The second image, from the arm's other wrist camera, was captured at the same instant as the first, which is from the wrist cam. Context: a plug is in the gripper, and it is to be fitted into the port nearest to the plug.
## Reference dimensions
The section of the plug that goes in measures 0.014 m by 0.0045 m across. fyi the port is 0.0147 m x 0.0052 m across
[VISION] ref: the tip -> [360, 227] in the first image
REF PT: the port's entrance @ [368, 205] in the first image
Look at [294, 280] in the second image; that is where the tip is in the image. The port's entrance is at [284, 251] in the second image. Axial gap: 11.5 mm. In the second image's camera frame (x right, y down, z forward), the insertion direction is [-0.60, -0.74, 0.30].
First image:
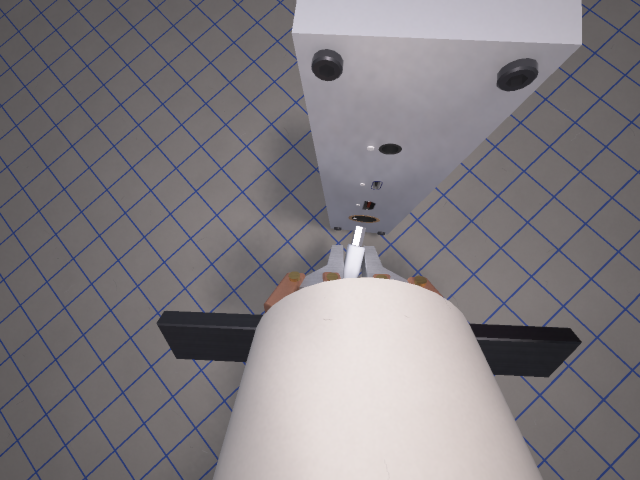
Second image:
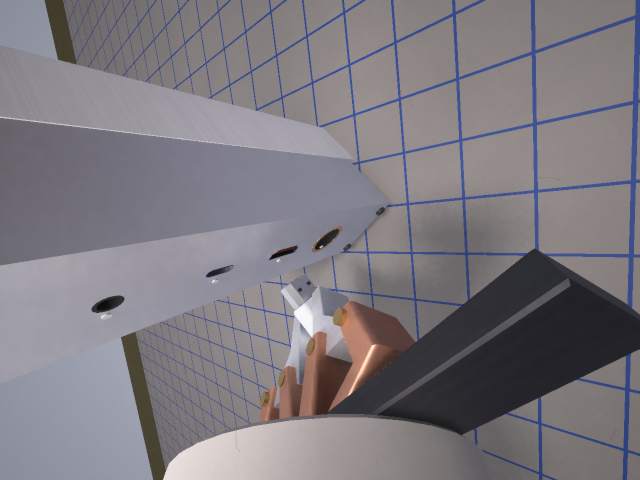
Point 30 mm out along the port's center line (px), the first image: [362, 266]
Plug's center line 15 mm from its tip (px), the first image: [353, 257]
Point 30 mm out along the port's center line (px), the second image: [331, 313]
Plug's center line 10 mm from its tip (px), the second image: [310, 301]
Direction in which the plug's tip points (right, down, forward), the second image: [-0.63, -0.77, 0.11]
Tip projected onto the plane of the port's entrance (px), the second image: [277, 257]
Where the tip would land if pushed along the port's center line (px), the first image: [362, 204]

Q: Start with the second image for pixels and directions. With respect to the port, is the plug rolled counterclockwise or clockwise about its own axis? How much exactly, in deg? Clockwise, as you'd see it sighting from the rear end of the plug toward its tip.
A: 2° clockwise

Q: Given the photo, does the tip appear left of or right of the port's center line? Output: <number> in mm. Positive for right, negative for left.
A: -3.7

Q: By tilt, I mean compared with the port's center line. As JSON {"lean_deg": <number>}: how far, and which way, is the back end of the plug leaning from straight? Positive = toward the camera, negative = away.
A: {"lean_deg": -11}

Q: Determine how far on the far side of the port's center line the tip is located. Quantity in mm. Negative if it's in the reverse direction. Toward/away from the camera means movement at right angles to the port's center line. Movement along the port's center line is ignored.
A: 0.7

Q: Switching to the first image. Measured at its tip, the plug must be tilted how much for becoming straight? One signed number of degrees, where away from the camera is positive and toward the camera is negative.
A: +8°

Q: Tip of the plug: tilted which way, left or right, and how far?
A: 7° to the right

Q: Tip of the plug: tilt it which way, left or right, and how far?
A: 7° to the left
